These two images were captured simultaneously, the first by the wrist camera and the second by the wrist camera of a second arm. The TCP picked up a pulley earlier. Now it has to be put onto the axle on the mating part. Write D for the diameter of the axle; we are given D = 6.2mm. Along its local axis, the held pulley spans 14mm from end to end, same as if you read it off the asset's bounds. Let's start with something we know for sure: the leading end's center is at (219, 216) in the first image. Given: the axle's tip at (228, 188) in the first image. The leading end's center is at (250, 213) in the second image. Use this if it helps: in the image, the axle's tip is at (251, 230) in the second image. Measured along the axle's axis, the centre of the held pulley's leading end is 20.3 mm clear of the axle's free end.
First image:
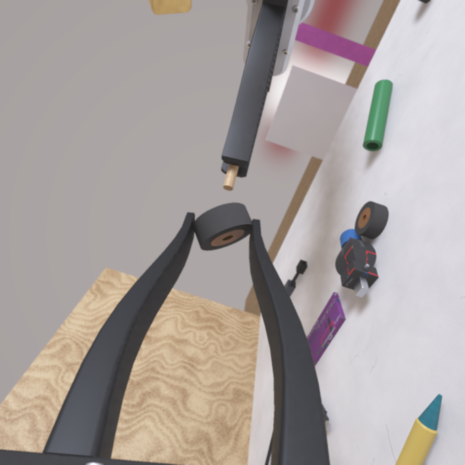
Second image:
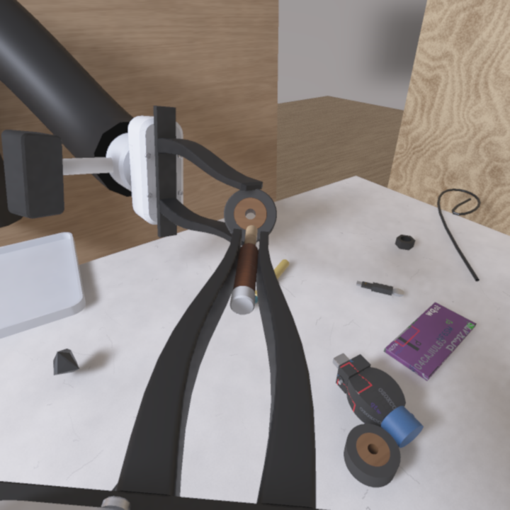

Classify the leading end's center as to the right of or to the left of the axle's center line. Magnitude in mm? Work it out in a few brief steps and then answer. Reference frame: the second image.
Leading end at (250, 213), axle at (251, 230)
Gap along the axis ≈ 20.3 mm
Pushed straight on, it lands at (248, 229)
Its miss has a component of 3.9 px to the left
Scale that way ≈ 1.81 px/mm
Offset = 3.9 / 1.81 = 2.2 mm
=> 2.2 mm left
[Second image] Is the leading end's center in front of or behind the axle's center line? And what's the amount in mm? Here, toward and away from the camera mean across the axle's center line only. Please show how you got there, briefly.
The second image: leading end at (250, 213), axle at (251, 230)
The first image: leading end at (219, 216), axle at (228, 188)
Let g be the gap along the axis, d the offset away from the second image's camera, and s the offset to the right in the second image
s ≈ -2.1 mm
In the second image it looks 9.7 mm out along the axis: 0.45 g - 0.89 d - 0.01 s = 9.7
In the first image it looks 17.0 mm out along the axis: 0.89 g - 0.07 d + 0.46 s = 17.0
Solving: g = 20.1 mm, d = -0.7 mm
=> 0.7 mm in front
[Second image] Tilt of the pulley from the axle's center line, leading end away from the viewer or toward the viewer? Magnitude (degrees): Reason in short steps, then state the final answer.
Leading end at (250, 213)
10 mm back along its center line: (250, 216)
If it were straight, that would be at (251, 207)
The difference has a component of 8.2 px away from the viewer
At about 1.46 px/mm, that's 8.2 / 1.46 = 5.6 mm
Its tail end leans asin(5.6 / 10) = 34° that way, so its leading end points toward the viewer
=> 34° toward
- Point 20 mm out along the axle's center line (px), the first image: (220, 217)
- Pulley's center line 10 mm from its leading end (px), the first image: (225, 231)
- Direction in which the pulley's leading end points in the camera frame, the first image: [-0.37, -0.88, 0.29]
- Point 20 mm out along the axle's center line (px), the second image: (253, 215)
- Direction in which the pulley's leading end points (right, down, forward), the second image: [0.01, -0.05, -1.00]
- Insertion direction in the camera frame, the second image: [-0.04, 0.52, -0.85]
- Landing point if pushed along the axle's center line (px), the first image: (227, 186)
